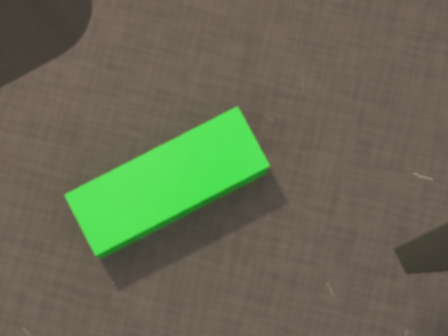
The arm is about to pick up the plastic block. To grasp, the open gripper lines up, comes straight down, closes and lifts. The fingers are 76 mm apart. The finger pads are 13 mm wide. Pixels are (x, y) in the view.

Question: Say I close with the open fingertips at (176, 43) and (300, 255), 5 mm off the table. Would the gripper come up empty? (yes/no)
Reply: no
